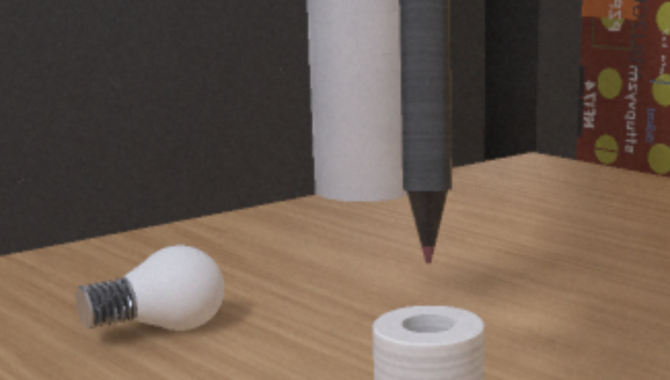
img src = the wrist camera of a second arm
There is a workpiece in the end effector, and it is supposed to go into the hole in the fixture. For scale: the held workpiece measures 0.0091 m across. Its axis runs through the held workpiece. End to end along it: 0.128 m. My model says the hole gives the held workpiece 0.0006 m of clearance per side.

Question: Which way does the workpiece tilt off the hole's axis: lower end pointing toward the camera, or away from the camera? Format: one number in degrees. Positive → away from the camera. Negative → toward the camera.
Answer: -10
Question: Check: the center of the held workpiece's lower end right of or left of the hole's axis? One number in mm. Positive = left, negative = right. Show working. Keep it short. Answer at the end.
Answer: Lower end at [428, 263], hole at [428, 323]
Gap along the axis ≈ 11.7 mm
Pushed straight in, it lands at [429, 322]
Its miss has a component of 0.5 px right
Scale that way ≈ 5.27 px/mm
Offset = 0.5 / 5.27 = 0.1 mm
=> -0.1
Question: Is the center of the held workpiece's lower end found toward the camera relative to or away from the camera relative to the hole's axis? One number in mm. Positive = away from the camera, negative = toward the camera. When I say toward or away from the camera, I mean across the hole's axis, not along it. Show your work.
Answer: Lower end at [428, 263], hole at [428, 323]
Gap along the axis ≈ 11.7 mm
Pushed straight in, it lands at [429, 322]
Its miss has a component of 0.9 px away from the camera
Scale that way ≈ 1.84 px/mm
Offset = 0.9 / 1.84 = 0.5 mm
=> 0.5
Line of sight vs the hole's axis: 69°
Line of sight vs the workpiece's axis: 83°
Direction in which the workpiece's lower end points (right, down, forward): [0.00, 0.99, 0.14]
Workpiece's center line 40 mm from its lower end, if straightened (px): [426, 44]
